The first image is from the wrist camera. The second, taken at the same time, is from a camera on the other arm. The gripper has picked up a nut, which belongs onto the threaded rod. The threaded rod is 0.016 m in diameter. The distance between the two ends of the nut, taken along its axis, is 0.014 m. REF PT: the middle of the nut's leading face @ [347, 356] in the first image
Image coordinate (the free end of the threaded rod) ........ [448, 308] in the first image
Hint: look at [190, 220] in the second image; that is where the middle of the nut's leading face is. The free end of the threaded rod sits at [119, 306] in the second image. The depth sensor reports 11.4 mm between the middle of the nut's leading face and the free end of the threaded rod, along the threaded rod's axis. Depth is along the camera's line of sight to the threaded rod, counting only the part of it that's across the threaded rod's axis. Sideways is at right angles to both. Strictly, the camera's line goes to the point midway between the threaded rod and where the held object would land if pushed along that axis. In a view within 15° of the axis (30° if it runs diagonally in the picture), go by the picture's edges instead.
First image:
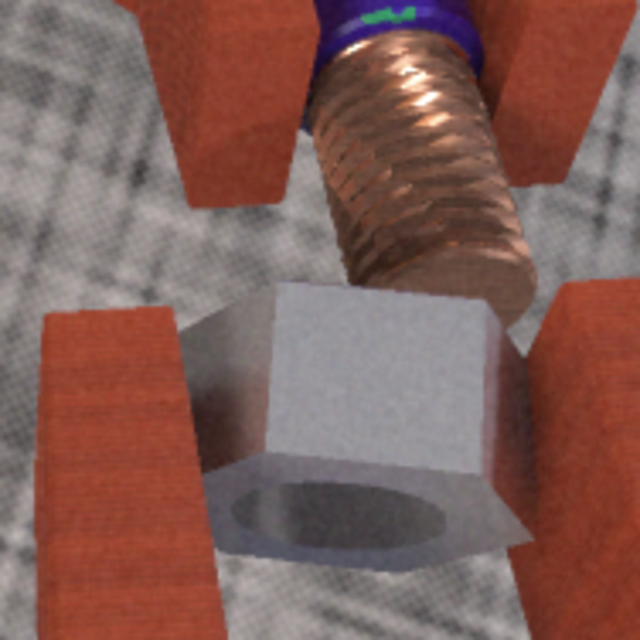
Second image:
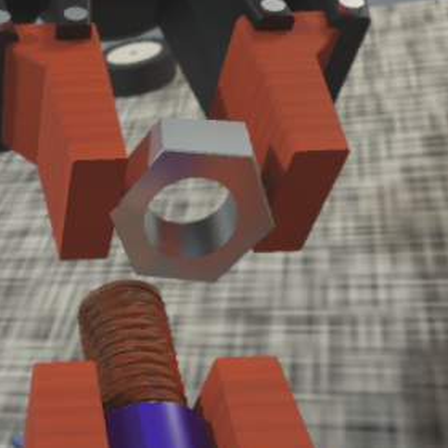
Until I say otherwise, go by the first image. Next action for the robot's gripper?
Swing the nut's tail end 15° right and 9° towards the camera, pivoting on its leading end. Shift the nut 8.8 mm right and 13.6 mm away from the camera. Then push it straight on.
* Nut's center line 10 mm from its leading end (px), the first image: [340, 474]
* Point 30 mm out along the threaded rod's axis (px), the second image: [98, 196]
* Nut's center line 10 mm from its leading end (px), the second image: [187, 194]
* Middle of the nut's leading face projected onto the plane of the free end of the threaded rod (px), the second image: [203, 266]
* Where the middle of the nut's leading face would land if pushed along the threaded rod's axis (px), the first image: [321, 245]
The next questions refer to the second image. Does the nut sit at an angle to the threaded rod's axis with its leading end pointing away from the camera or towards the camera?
Towards
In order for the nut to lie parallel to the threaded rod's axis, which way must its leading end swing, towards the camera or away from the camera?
Away
